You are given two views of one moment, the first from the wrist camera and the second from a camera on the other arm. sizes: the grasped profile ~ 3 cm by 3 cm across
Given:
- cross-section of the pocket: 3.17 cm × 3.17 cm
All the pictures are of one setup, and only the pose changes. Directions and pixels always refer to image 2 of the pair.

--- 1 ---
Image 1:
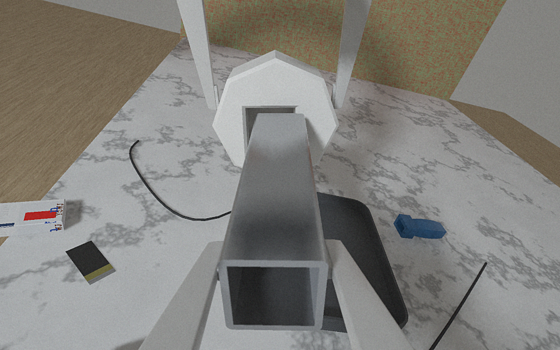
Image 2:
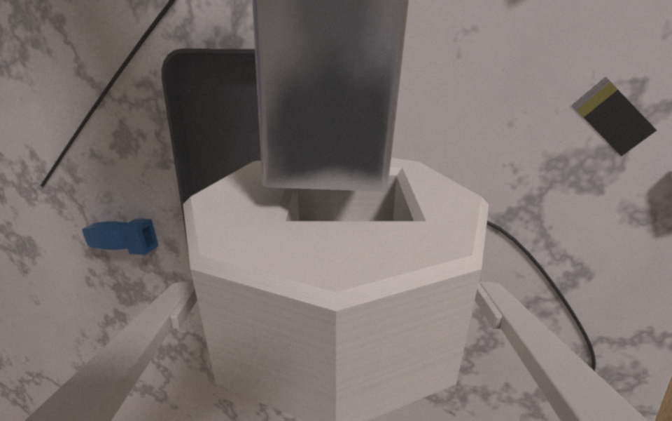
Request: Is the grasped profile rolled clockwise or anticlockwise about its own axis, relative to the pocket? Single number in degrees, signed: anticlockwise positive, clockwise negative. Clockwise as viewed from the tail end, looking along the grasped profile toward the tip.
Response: 0
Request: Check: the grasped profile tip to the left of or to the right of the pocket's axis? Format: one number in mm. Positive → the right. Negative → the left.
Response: -6.0
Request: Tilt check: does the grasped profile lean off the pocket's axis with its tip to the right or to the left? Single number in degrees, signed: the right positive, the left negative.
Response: -2

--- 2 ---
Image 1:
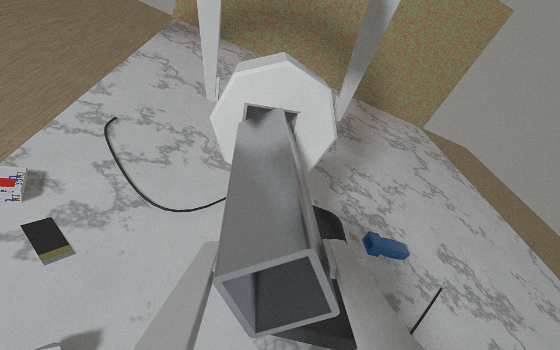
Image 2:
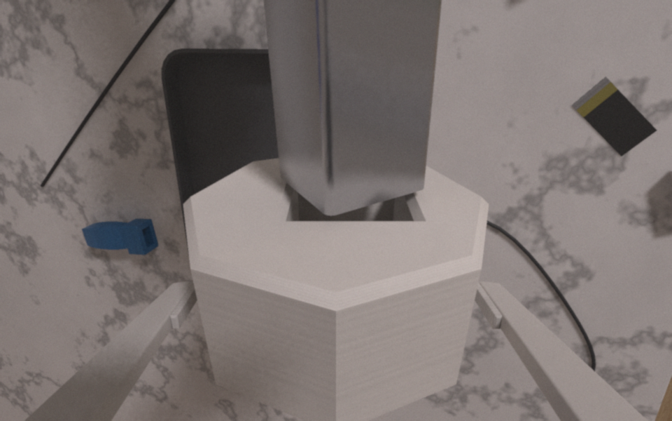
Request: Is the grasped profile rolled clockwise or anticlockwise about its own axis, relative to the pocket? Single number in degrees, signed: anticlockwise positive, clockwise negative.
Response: 30
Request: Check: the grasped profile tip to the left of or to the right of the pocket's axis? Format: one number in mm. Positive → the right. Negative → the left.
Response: 0.2
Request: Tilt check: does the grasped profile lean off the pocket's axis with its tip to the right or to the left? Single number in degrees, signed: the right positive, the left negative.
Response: 1

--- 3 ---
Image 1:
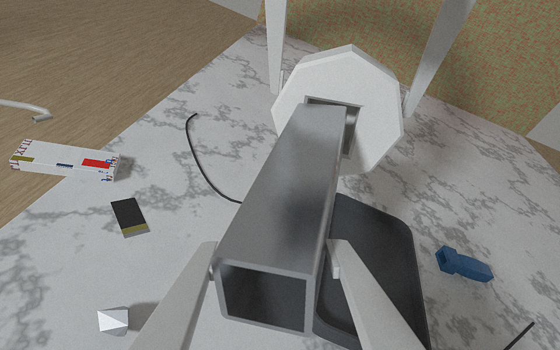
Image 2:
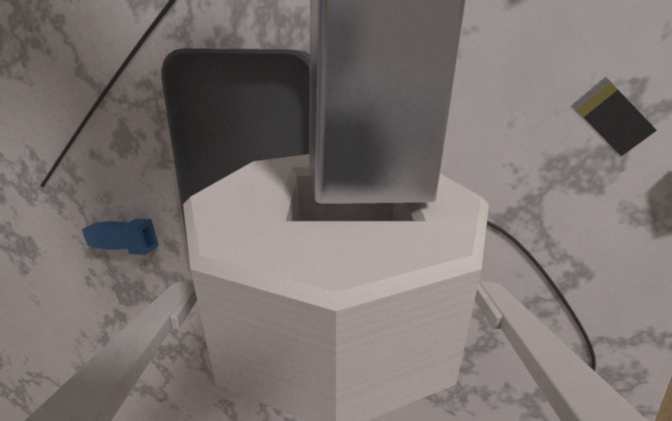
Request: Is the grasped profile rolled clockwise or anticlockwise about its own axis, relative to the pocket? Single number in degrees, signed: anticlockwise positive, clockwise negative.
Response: 7
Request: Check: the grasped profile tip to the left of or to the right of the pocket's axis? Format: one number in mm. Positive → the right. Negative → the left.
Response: 4.8
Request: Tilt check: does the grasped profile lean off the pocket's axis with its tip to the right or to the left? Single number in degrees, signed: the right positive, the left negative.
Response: -2

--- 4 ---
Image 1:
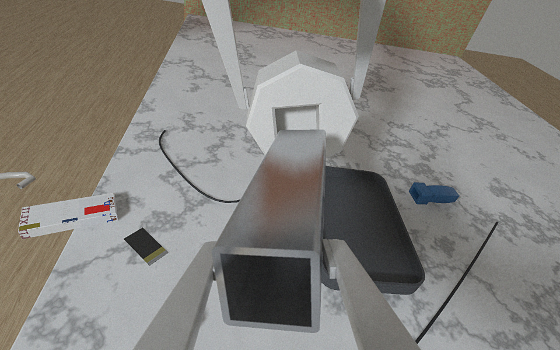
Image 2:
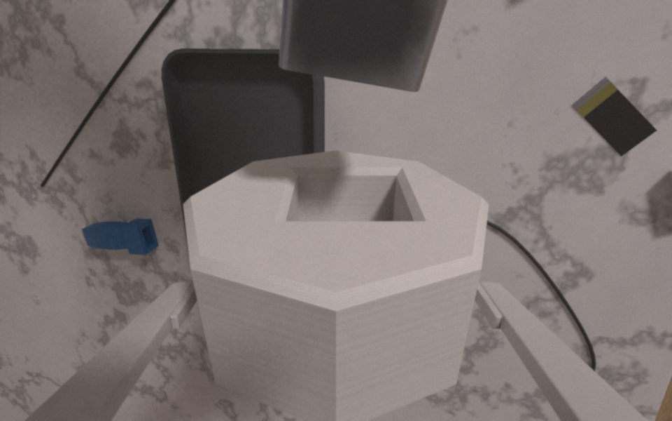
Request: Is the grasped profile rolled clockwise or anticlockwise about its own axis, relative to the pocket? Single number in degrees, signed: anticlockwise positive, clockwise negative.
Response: -1
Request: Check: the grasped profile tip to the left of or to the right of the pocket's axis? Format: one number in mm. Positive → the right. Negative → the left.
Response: -0.1
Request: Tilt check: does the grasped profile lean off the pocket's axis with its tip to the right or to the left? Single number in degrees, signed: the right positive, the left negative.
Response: -10

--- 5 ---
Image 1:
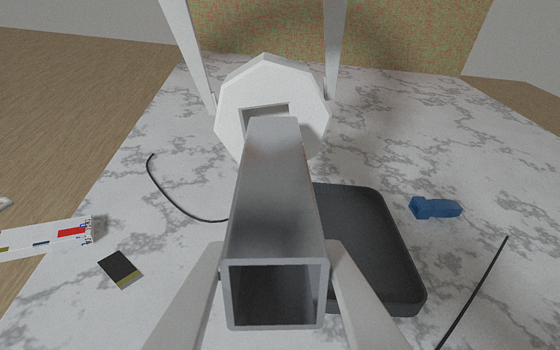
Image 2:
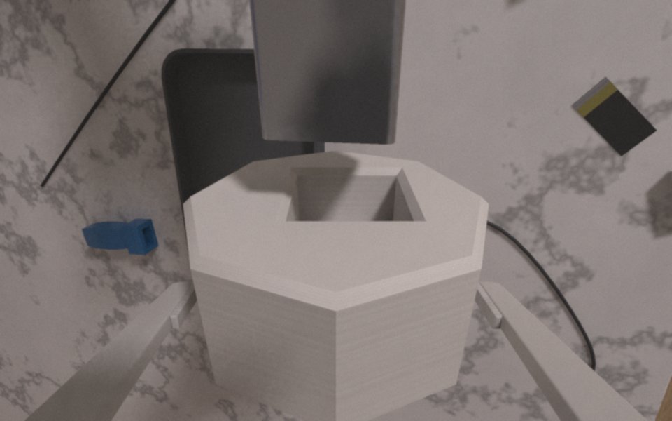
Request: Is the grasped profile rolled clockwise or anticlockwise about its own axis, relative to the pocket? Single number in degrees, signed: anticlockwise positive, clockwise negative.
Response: -7
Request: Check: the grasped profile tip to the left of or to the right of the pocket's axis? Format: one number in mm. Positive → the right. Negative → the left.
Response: -3.6
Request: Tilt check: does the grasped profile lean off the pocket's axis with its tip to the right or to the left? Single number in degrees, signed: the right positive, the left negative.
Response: 0

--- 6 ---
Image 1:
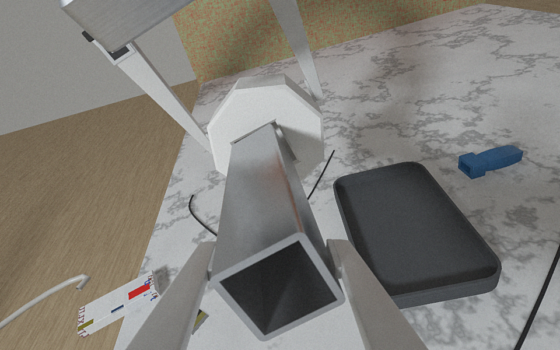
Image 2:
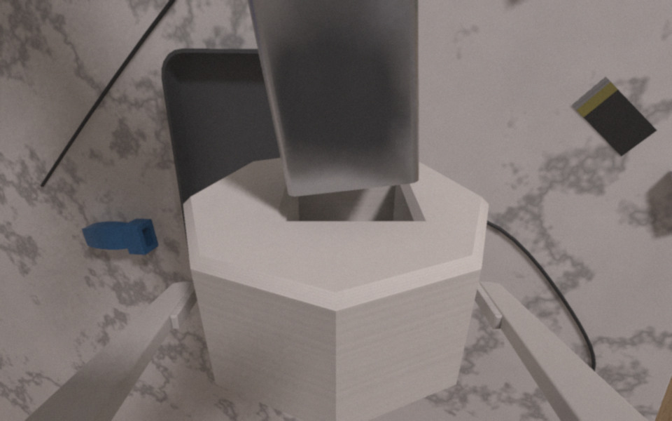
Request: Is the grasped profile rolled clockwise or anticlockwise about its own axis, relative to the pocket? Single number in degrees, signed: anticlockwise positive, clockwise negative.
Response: 1
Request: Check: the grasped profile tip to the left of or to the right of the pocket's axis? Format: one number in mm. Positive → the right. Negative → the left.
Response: 0.4
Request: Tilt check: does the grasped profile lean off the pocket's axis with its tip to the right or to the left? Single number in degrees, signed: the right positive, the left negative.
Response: 7
